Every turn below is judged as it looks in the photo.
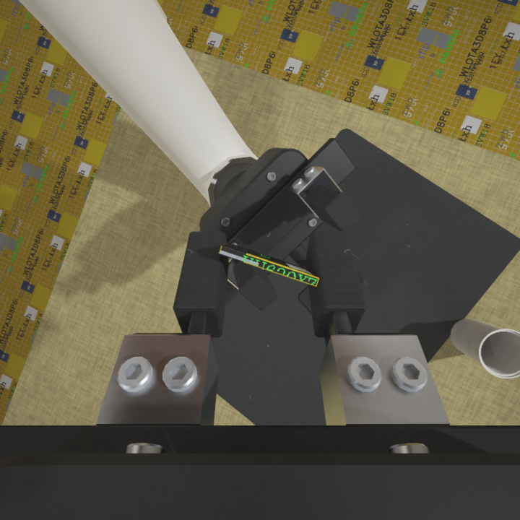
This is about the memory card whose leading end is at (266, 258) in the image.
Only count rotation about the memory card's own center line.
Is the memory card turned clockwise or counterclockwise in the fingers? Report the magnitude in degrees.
19 deg clockwise
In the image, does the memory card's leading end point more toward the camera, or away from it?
Away
